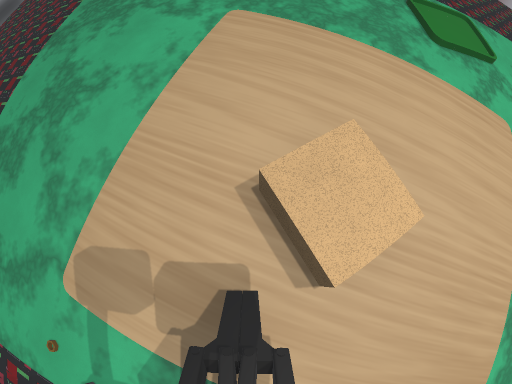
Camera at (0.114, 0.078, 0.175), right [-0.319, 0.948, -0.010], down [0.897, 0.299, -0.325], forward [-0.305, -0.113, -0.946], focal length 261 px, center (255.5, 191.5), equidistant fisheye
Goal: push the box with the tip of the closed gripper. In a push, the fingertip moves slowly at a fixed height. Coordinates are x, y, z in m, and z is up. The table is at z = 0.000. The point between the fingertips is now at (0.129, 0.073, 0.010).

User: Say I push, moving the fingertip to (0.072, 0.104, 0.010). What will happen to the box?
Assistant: It slides along with almost no turn.

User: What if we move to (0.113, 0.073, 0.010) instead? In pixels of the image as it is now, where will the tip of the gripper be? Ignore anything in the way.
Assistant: (251, 273)
